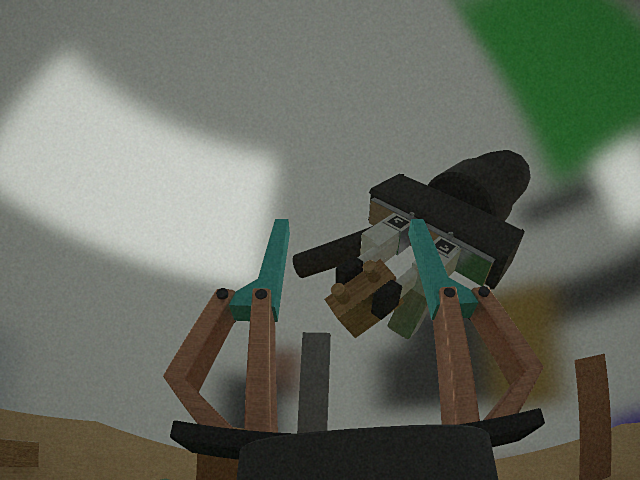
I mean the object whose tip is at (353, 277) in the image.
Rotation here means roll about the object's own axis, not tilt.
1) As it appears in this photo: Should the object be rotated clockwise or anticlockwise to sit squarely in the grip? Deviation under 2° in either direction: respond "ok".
Anticlockwise
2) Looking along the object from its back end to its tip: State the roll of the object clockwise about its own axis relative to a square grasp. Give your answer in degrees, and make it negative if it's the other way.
-16
